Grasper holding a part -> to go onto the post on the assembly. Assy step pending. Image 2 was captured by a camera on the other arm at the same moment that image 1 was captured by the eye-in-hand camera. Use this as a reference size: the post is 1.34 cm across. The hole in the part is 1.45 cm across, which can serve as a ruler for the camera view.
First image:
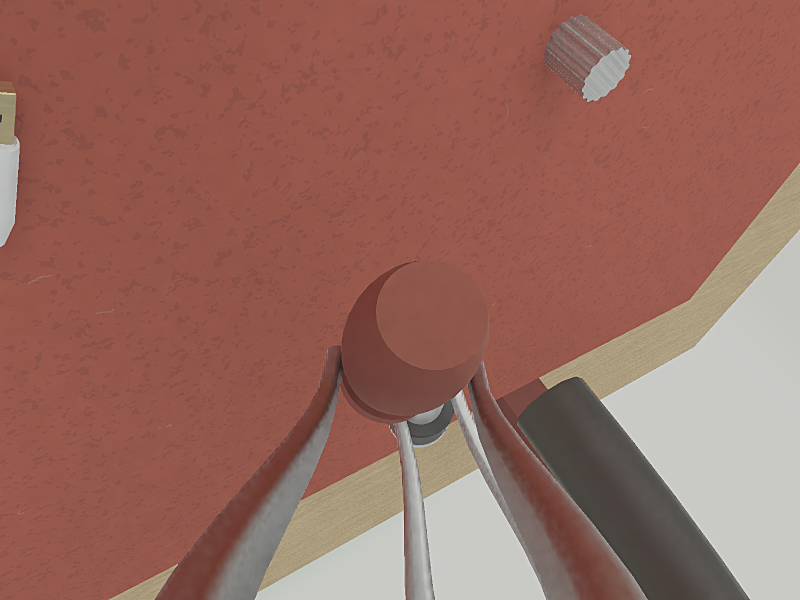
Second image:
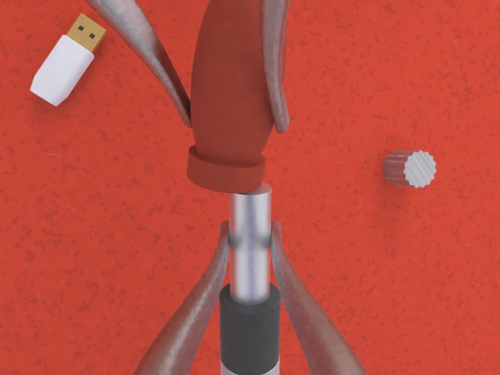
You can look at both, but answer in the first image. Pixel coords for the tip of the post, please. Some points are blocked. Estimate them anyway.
(424, 378)

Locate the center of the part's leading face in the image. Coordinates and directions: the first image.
(388, 373)

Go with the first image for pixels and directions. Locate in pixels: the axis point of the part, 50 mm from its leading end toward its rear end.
(428, 319)

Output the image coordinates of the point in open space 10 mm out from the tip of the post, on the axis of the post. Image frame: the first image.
(425, 370)

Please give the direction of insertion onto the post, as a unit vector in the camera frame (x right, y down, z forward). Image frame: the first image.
[0.00, 0.30, 0.95]

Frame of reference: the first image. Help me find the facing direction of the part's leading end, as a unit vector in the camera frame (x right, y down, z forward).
[-0.15, 0.29, 0.94]

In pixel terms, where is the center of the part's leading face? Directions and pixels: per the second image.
(224, 178)

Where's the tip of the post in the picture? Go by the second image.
(249, 187)

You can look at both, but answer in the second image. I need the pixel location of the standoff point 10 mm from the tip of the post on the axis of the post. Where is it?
(249, 156)

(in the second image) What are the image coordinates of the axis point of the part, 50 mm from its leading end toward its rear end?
(247, 8)

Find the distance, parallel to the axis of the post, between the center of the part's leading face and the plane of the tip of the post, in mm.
2.0 mm

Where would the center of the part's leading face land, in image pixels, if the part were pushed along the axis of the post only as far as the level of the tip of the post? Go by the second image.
(224, 184)

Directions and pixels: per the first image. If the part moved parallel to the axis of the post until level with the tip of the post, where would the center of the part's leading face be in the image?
(388, 375)

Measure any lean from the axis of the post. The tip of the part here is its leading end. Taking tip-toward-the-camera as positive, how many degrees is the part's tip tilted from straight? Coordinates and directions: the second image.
-3.3 degrees

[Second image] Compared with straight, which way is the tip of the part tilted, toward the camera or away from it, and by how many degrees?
Away from the camera, 3.3°

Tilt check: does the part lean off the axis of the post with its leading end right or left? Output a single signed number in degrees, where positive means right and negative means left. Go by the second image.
-8.5

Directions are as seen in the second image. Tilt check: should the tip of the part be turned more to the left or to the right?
right

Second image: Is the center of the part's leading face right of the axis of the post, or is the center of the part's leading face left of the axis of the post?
Left

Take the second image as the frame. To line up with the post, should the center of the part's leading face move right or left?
Right

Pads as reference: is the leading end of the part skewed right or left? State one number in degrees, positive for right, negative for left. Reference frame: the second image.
-9.1

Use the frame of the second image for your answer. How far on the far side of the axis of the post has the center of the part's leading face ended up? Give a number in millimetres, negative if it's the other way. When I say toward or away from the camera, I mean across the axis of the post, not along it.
3.8
